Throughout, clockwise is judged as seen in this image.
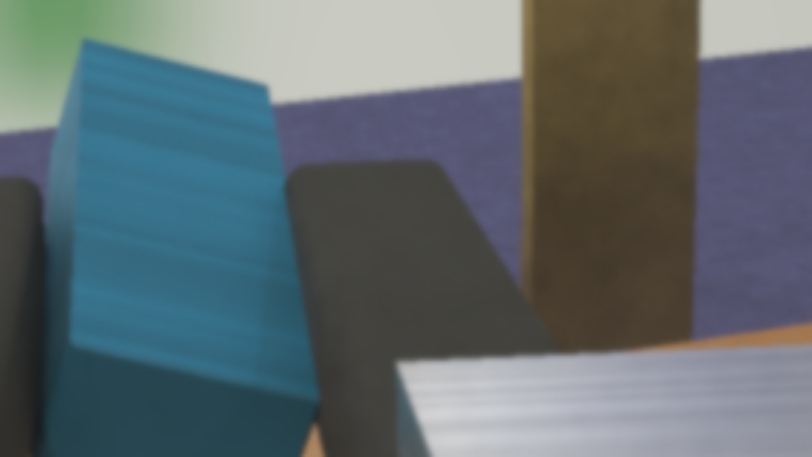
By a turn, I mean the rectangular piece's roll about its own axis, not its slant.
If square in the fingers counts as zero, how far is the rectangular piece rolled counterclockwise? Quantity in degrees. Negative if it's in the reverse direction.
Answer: -18
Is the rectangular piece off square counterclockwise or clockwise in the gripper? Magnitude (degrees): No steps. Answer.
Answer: clockwise, 18 degrees
